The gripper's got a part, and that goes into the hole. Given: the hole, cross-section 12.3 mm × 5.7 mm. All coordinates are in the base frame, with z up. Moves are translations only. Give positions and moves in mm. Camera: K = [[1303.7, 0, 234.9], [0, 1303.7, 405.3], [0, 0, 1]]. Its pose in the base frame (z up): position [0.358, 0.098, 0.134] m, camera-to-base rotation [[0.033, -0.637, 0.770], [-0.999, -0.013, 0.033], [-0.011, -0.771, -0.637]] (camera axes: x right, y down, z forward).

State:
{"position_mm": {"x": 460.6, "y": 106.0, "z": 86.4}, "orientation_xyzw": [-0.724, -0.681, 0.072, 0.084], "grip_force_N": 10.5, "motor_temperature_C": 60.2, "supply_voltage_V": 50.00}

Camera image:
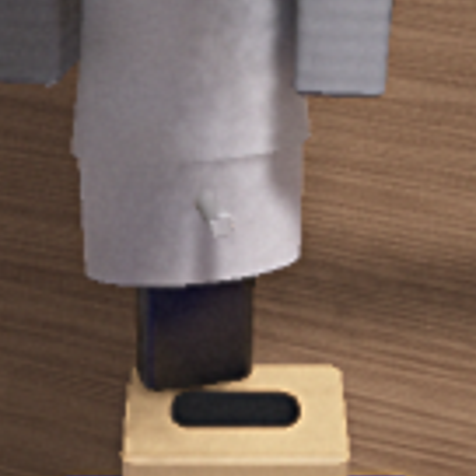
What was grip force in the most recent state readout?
10.5 N

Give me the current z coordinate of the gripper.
86.4 mm

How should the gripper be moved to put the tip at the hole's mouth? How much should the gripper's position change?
{"x": -4.2, "y": -4.0, "z": -0.7}
